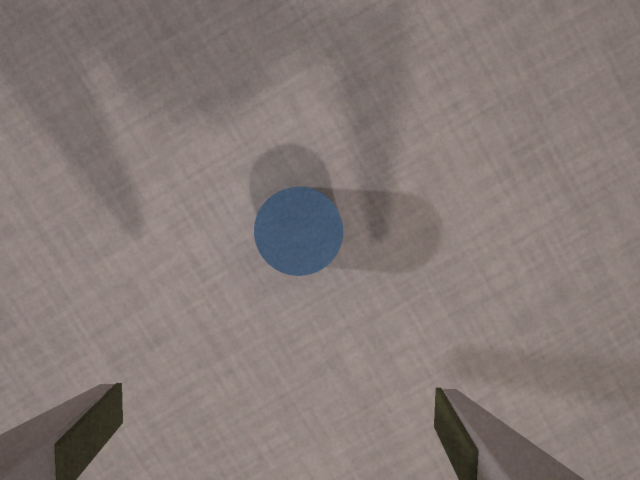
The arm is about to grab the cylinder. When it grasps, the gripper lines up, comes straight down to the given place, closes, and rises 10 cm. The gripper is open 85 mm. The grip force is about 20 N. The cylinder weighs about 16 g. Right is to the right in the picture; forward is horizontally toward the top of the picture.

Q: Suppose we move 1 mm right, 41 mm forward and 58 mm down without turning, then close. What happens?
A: It's held firmly, and lifts cleanly.
